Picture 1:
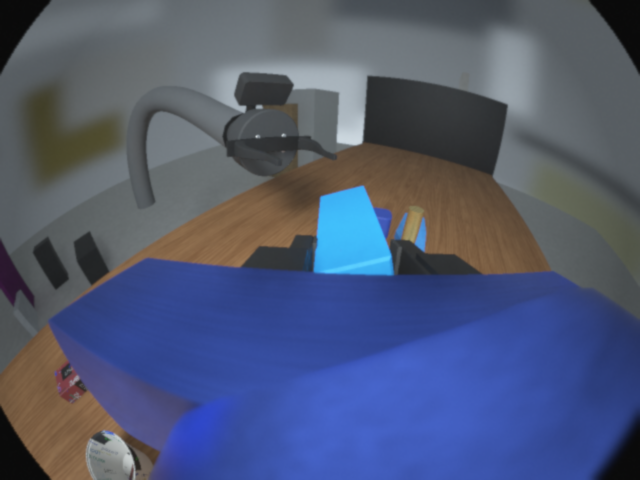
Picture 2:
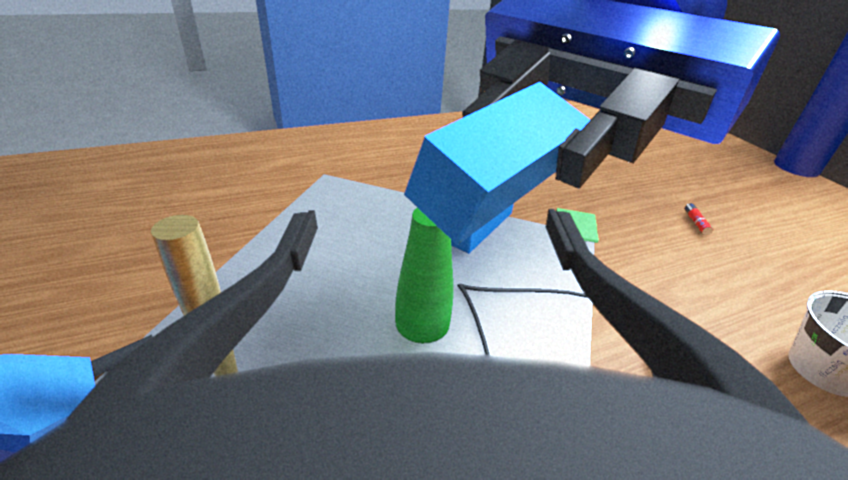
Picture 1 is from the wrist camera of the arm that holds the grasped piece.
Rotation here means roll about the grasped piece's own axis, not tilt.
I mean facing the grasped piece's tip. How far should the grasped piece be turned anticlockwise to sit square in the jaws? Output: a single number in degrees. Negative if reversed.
19
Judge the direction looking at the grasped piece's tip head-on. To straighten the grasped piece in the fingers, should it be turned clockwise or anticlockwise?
anticlockwise
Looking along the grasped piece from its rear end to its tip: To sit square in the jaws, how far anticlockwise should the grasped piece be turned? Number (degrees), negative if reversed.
-19
